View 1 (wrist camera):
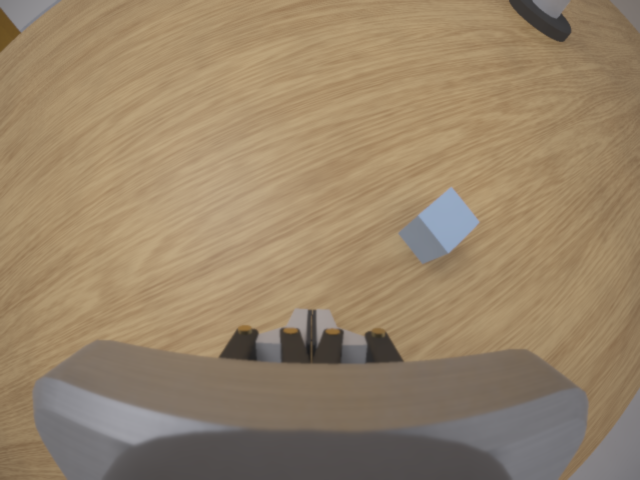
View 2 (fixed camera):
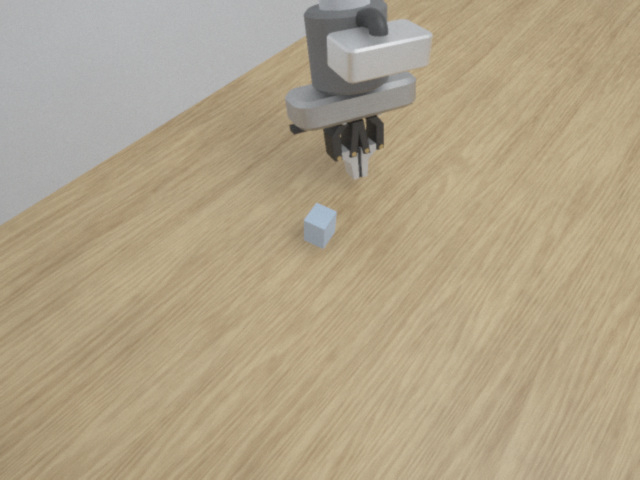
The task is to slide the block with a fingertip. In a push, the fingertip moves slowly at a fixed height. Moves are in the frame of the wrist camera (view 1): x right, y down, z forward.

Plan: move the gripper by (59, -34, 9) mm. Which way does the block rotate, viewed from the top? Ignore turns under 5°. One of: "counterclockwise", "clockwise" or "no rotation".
counterclockwise

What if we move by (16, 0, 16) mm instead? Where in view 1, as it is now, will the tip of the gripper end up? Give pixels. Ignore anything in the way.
(344, 319)

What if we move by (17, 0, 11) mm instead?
(349, 322)

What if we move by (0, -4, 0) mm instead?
(311, 322)
